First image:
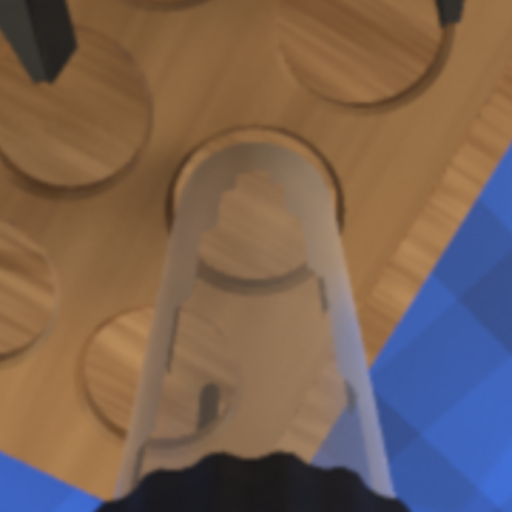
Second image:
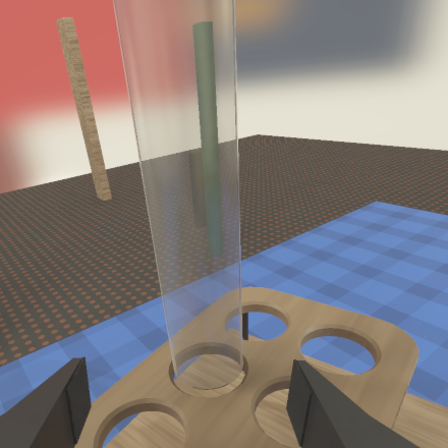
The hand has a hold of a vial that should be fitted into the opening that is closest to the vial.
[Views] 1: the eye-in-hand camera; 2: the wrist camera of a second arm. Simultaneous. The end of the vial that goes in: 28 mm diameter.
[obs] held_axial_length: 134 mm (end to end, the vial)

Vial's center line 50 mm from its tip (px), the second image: (197, 253)
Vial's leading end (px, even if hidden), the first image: (255, 216)
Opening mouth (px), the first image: (254, 212)
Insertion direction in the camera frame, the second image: [0.09, 0.83, 0.54]

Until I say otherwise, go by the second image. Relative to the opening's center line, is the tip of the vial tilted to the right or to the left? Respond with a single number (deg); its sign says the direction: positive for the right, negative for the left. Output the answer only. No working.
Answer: 0
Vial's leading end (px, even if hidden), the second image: (208, 365)

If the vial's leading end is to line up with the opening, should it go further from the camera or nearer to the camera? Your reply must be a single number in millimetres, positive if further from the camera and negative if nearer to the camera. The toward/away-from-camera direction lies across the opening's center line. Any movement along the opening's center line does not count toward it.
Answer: -1
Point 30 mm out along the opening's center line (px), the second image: (202, 305)
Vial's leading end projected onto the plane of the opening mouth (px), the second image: (208, 366)
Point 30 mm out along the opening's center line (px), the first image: (254, 267)
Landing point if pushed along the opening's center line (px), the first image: (255, 216)
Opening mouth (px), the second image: (208, 367)
